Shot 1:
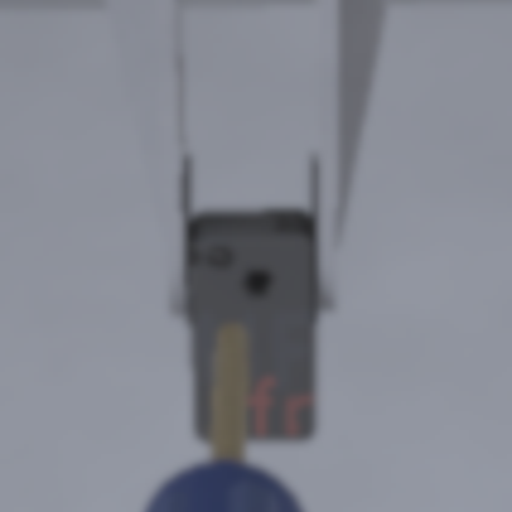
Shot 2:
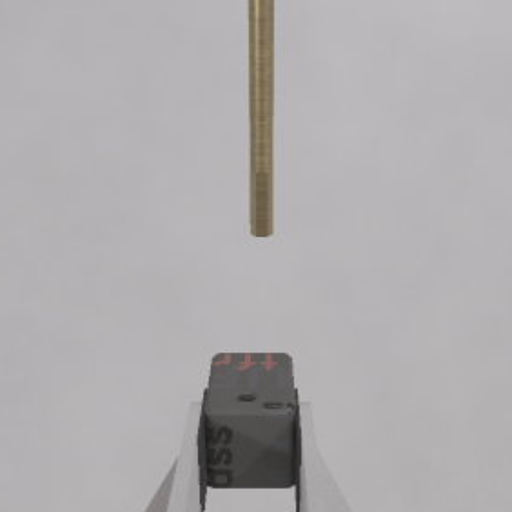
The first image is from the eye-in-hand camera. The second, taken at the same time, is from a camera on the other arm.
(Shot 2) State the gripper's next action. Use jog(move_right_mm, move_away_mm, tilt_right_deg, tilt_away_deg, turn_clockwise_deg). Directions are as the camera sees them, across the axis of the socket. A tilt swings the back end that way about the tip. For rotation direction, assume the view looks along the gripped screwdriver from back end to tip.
jog(-2.9, 2.2, 0, 0, 0)
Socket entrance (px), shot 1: (258, 284)
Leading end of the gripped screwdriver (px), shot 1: (232, 335)
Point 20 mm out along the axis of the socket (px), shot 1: (258, 328)
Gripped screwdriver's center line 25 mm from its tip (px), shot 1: (230, 404)
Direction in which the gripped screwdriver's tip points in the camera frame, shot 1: [0.01, -0.48, 0.88]
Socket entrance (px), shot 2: (245, 396)
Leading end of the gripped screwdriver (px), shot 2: (261, 235)
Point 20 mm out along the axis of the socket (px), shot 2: (244, 289)
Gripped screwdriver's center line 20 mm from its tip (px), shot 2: (261, 101)
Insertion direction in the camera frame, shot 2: [0.00, 0.88, 0.48]
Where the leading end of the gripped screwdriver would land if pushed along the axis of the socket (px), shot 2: (262, 401)
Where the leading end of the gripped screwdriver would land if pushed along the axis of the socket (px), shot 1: (235, 268)
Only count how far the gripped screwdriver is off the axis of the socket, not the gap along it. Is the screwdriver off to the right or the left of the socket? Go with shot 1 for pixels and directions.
It's off to the left.
